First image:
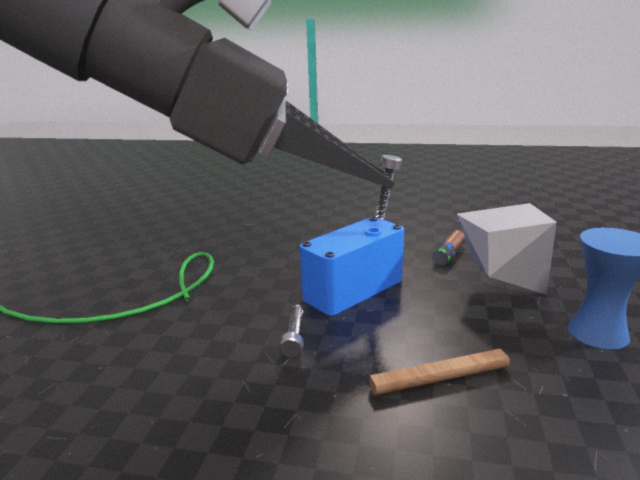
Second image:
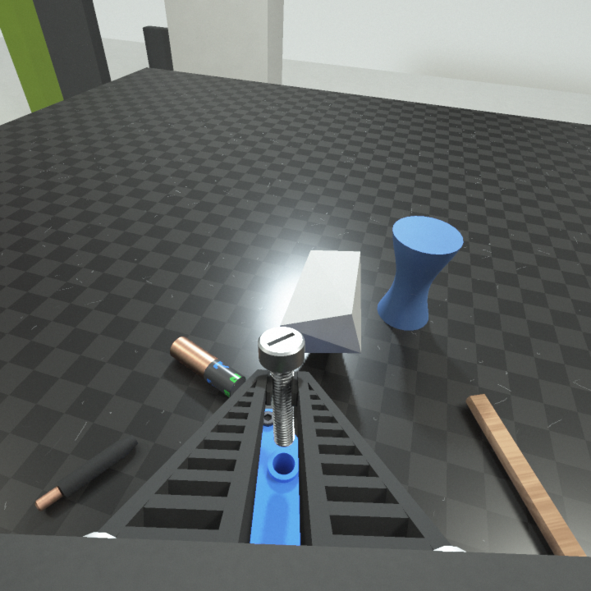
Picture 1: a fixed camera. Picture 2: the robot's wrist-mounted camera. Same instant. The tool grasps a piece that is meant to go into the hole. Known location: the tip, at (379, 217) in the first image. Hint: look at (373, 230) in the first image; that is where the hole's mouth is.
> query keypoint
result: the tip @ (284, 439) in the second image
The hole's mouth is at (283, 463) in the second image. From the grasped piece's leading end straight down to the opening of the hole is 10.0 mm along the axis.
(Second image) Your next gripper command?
Tilt the piece's back end 4° right and 11° towards the camera, pivoting on its tip. Move the piece 0.5 mm right and 4.6 mm towards the camera. Then slide it straight in.
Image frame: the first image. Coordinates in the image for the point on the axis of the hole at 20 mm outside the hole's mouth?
(373, 205)
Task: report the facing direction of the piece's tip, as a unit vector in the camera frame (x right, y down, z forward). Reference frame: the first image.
[-0.16, 0.93, 0.33]
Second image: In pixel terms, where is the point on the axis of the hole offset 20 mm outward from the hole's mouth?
(285, 437)
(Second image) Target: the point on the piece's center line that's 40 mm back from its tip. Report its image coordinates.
(281, 357)
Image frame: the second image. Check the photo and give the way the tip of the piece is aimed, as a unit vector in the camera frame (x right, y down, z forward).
[0.01, 0.86, 0.50]
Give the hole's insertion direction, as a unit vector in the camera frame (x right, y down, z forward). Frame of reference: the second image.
[-0.04, 0.75, 0.66]
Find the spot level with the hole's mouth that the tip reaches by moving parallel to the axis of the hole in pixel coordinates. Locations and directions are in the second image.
(283, 452)
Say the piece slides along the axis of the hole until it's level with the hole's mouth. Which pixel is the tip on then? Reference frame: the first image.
(379, 229)
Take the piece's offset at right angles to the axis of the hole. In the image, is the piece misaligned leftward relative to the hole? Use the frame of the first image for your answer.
No
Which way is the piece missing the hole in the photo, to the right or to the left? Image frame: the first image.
It's missing it to the right.
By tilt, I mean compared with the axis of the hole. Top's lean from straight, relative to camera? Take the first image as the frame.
5° away from the camera.
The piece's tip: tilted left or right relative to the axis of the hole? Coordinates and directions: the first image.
Left
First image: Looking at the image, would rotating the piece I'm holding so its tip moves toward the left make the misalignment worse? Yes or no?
Yes
